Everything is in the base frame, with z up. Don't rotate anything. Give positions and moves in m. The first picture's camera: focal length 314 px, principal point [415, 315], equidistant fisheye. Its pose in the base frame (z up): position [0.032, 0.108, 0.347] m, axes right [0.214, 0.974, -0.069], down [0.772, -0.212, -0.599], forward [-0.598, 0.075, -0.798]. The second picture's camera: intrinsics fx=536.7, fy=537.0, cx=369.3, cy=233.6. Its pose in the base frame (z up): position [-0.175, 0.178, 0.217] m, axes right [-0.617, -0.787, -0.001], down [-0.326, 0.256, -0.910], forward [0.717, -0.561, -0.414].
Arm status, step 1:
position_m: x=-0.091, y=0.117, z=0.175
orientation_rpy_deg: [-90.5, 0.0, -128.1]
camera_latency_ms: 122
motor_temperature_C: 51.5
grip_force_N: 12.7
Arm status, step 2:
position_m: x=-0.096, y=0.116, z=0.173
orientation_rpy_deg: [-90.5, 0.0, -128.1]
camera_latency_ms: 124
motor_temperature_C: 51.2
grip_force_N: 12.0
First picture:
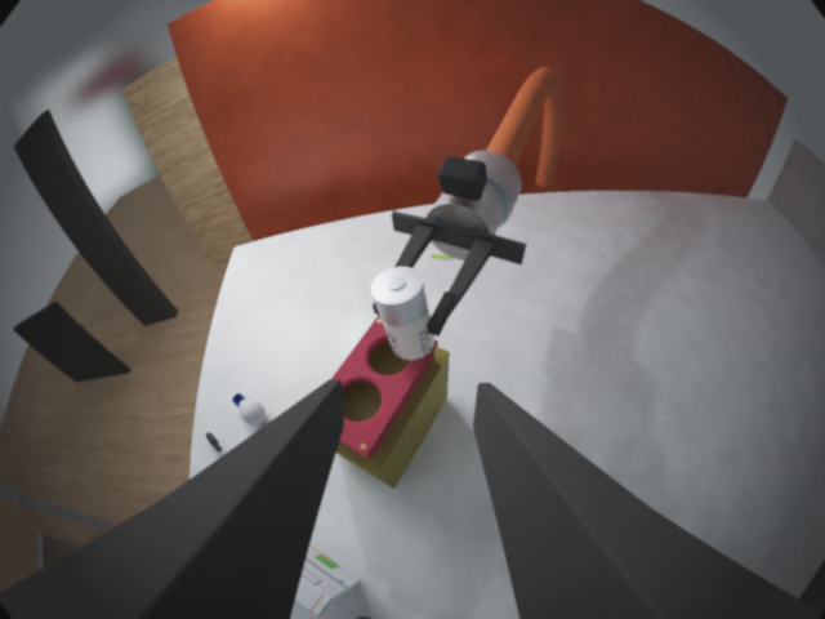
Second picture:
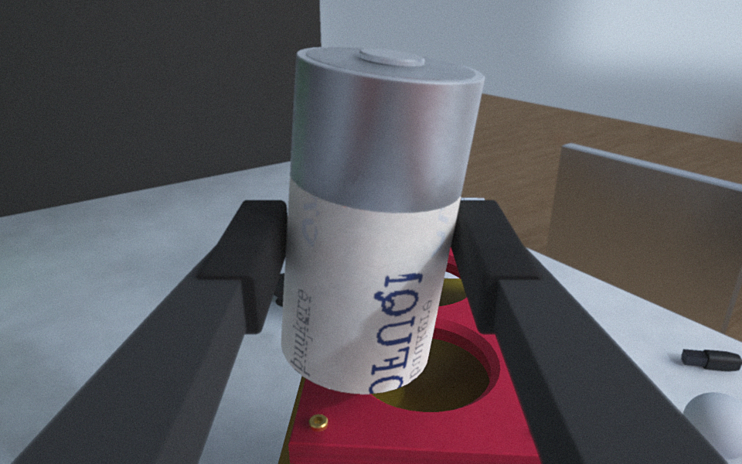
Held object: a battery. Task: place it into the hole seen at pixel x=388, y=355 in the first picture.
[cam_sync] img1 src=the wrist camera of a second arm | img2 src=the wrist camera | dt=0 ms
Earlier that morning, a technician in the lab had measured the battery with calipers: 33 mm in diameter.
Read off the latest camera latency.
124 ms

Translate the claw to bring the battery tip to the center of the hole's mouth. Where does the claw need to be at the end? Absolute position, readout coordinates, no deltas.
x=-0.097, y=0.095, z=0.160

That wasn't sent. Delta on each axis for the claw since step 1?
x=-0.005, y=-0.001, z=-0.002

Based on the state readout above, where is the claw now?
x=-0.096, y=0.116, z=0.173
